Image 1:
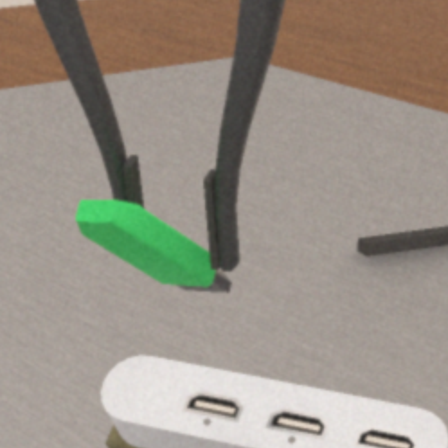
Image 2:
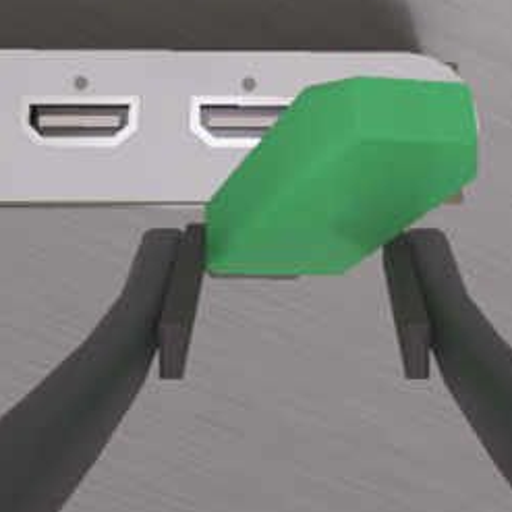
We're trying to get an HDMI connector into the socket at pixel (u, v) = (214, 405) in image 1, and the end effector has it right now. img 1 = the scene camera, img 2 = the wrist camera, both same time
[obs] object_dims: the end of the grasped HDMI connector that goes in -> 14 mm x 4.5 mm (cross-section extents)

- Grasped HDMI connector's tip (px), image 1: (209, 283)
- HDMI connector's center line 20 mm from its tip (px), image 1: (165, 255)
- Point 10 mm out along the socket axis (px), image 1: (205, 386)
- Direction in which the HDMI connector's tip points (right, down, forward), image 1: [0.58, 0.23, 0.78]
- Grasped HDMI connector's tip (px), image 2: (252, 259)
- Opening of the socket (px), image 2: (248, 121)
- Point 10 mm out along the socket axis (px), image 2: (250, 116)
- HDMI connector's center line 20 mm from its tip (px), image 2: (307, 209)
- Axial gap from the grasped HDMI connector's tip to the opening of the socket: 3.19 cm
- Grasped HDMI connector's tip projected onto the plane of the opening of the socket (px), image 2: (244, 249)
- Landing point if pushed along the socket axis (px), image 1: (238, 350)

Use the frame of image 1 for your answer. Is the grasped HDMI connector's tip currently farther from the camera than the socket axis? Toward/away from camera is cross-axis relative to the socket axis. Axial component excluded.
Yes

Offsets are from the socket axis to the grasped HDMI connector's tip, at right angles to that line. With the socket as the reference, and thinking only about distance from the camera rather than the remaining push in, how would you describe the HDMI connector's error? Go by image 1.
Further from the camera than the target

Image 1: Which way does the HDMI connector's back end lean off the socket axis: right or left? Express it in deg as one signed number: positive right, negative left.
-21

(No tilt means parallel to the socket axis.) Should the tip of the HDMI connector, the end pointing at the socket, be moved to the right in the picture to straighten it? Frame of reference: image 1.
No

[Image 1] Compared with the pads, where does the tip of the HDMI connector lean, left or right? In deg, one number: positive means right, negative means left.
18

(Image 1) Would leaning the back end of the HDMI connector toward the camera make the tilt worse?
Yes

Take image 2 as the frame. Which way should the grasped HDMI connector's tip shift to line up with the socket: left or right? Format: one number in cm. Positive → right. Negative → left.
0.04
